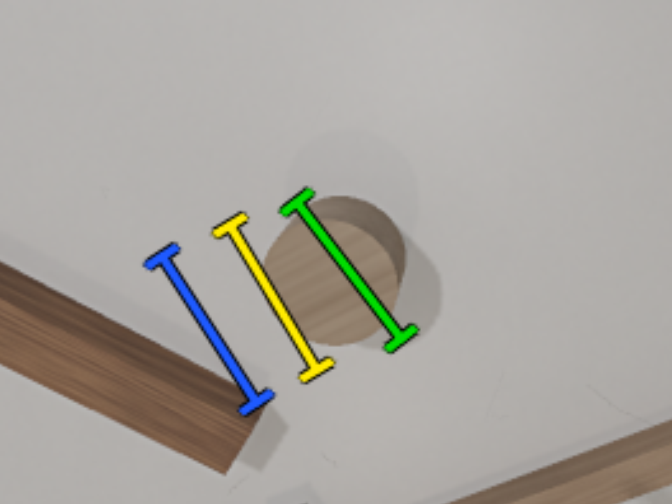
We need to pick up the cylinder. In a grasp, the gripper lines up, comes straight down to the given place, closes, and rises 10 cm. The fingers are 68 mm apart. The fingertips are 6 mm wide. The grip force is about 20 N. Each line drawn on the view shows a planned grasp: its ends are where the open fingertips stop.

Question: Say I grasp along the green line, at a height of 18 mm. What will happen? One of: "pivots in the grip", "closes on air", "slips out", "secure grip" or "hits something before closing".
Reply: secure grip
